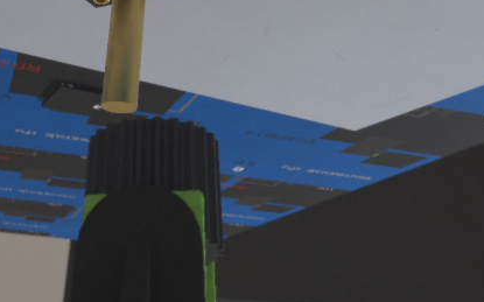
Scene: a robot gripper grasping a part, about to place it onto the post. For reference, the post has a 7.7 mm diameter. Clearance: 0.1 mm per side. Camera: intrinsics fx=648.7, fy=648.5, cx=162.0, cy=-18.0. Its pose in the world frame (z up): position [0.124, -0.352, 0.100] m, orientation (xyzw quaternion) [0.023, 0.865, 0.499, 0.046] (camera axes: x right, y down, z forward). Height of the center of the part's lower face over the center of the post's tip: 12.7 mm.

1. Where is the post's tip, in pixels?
(119, 107)
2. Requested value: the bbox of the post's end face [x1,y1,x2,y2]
[100, 101, 136, 113]
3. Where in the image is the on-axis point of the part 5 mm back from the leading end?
(153, 172)
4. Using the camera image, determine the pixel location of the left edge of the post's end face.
(100, 106)
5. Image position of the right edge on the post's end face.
(137, 108)
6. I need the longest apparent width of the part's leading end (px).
120
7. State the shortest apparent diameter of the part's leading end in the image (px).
50
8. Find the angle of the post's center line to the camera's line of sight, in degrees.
71
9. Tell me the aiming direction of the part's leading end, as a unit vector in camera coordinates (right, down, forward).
[0.01, -0.79, 0.62]
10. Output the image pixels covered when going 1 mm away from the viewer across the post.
1.5
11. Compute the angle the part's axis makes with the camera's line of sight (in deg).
66
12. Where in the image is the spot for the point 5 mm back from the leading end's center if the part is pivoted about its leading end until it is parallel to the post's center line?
(151, 174)
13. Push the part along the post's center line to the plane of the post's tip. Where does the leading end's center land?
(157, 78)
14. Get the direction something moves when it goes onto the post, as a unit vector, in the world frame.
[0.00, 0.00, -1.00]
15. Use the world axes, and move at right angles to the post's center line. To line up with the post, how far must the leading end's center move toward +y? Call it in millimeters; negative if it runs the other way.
16.9
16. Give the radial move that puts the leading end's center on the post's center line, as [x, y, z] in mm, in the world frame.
[9.9, 16.9, 0.0]
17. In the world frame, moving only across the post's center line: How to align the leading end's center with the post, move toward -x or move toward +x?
+x
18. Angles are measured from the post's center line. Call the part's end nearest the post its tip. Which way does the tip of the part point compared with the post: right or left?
Left
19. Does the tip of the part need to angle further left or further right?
Further right
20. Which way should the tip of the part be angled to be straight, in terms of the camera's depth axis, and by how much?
Toward the camera, 8°
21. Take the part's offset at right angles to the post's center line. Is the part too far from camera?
No
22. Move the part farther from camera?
Yes
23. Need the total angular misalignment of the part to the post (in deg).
9
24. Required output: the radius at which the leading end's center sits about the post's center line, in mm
19.6
